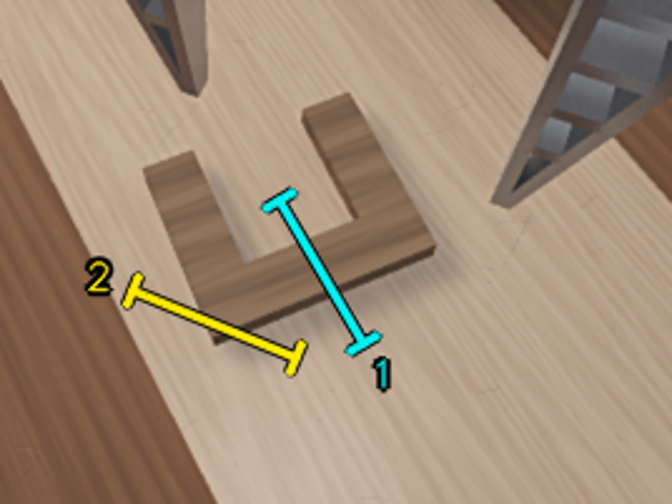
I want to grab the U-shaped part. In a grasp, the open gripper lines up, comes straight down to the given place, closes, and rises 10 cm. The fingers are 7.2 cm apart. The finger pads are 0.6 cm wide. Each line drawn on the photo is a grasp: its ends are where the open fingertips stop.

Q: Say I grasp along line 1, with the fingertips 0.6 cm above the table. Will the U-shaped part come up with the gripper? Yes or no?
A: Yes
